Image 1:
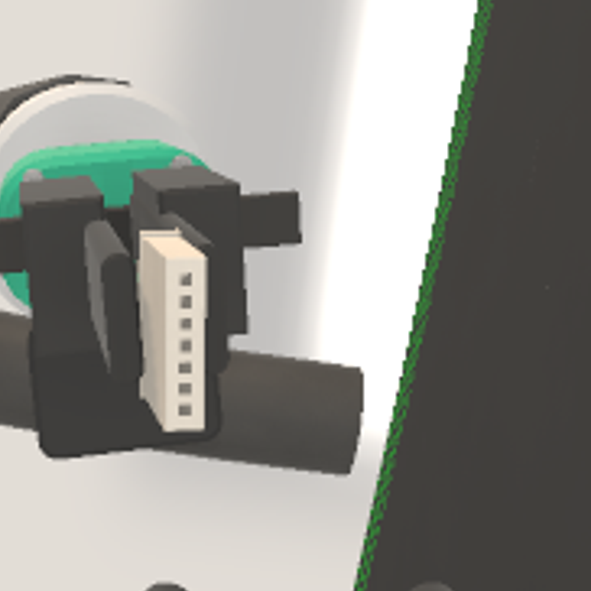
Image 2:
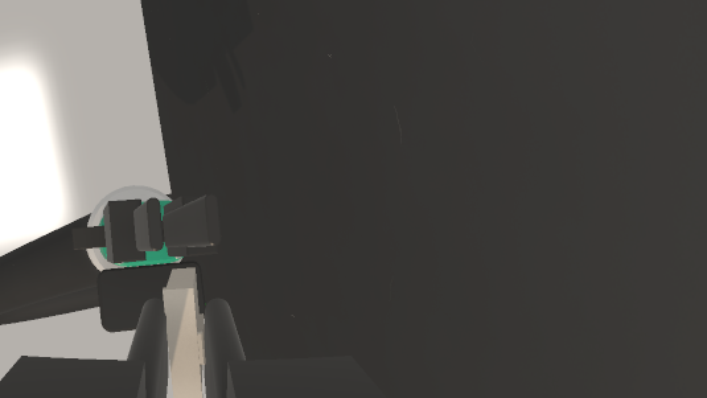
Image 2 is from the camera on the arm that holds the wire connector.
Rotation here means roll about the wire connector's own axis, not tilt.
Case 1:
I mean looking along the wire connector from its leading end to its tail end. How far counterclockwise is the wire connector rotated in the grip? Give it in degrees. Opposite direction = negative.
-5
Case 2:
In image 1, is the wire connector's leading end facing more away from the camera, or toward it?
toward
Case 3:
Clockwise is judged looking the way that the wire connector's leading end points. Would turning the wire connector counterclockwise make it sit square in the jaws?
no
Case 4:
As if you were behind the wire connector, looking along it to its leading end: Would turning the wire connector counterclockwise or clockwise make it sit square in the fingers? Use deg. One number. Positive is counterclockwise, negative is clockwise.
-5
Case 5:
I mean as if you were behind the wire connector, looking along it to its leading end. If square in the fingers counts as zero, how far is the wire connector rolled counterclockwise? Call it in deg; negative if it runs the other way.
5
